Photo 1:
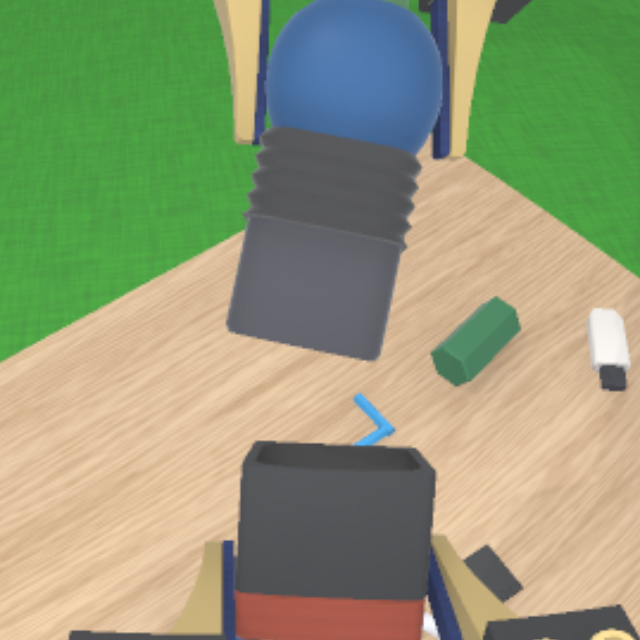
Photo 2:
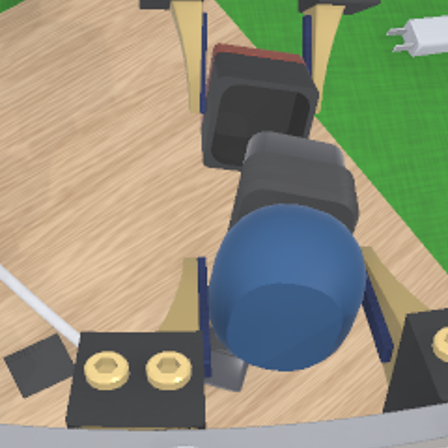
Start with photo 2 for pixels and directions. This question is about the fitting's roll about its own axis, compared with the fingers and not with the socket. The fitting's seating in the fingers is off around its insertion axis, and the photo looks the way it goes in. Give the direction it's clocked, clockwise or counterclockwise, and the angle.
clockwise, 11°

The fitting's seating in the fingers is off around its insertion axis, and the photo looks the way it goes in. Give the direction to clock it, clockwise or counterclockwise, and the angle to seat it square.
counterclockwise, 11°

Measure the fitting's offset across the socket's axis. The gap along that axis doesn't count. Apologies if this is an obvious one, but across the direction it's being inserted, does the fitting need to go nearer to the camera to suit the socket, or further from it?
nearer

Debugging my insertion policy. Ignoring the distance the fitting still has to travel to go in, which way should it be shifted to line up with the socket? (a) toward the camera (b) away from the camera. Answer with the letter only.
a

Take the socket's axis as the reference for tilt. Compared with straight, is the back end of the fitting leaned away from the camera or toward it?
Toward the camera

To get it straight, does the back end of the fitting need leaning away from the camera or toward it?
Away from the camera

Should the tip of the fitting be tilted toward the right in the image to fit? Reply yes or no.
no

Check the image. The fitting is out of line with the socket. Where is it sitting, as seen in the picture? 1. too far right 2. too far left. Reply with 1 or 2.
1

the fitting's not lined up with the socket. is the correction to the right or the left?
to the left
